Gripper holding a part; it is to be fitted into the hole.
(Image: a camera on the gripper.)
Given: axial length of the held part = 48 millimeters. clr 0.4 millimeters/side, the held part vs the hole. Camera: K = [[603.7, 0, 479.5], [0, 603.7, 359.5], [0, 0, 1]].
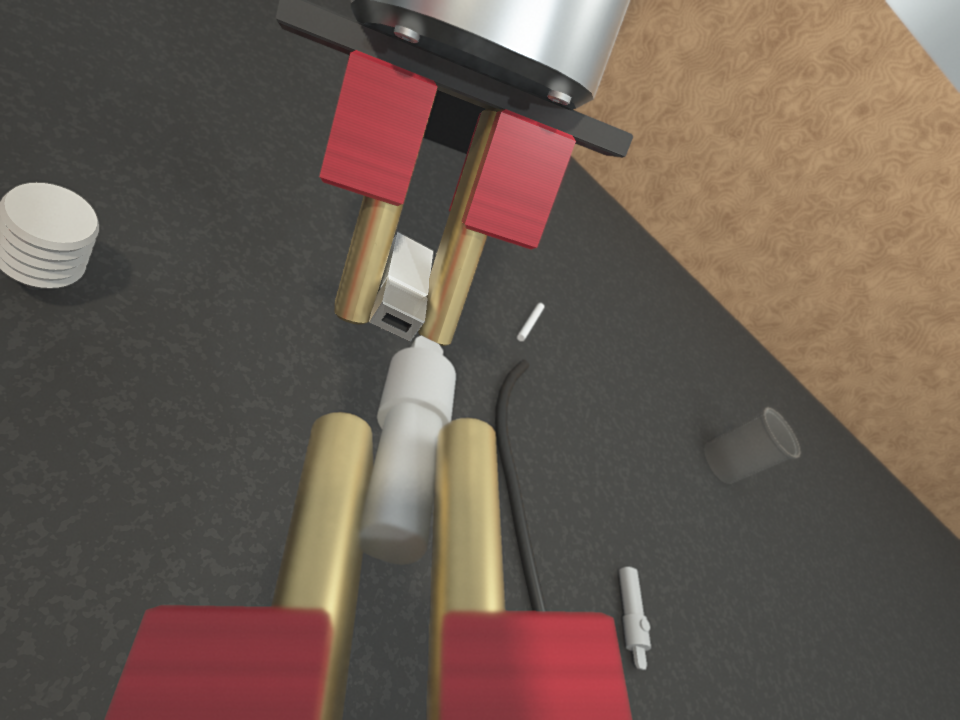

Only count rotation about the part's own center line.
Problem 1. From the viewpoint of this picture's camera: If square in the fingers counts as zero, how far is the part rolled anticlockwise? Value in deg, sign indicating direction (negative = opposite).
-25

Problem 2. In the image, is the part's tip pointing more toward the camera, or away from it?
Away

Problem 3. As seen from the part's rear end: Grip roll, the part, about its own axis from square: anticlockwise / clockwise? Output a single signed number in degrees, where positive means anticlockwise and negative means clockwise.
-25

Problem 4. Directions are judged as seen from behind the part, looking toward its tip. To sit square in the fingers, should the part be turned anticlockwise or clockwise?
Anticlockwise

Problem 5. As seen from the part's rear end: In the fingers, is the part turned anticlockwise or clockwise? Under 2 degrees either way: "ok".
Clockwise
